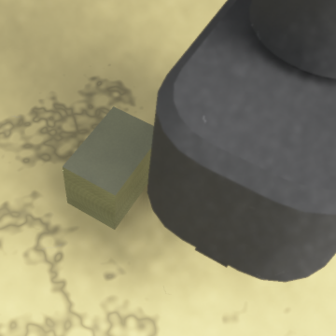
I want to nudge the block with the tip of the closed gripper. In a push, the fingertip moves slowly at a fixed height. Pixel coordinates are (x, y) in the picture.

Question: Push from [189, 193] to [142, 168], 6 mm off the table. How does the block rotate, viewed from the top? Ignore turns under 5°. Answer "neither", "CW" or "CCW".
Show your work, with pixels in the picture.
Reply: In the picture, it goes mostly left.
The center of mass is at [114, 167]. Projected to the push's height, it's at [114, 178].
The push's line passes above the center of mass.
Pushing left, above the center of mass, turns it counterclockwise.
Answer: CCW
